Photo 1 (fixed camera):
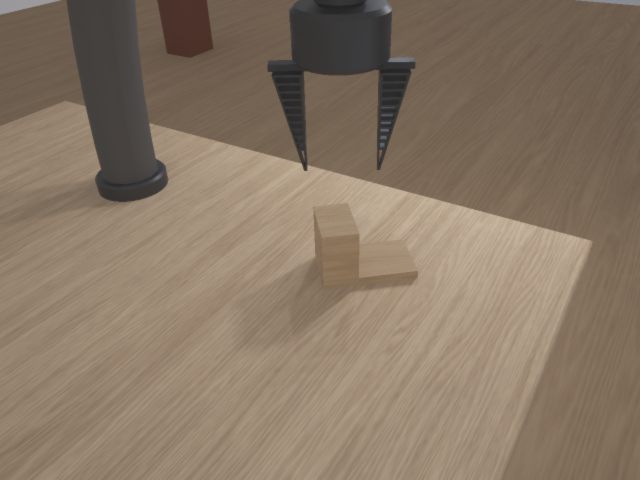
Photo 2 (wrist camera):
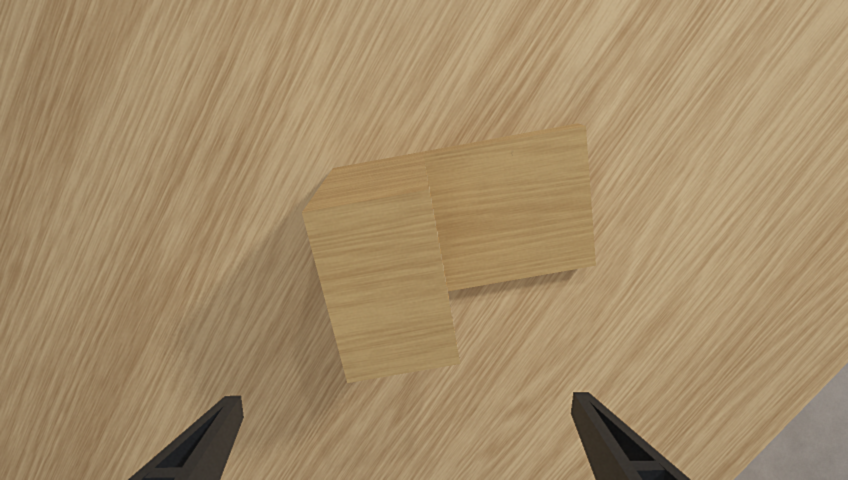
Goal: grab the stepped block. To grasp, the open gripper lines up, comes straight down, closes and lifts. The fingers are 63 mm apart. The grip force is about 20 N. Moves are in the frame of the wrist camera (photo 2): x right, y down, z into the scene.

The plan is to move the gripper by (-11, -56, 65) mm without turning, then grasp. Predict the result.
It slips out as the fingers close.

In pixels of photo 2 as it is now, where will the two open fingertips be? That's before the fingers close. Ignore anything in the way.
(279, 163) and (478, 163)

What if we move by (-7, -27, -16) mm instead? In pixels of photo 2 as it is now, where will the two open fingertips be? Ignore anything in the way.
(161, 269) and (553, 268)

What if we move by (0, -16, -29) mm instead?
(165, 355) and (633, 351)
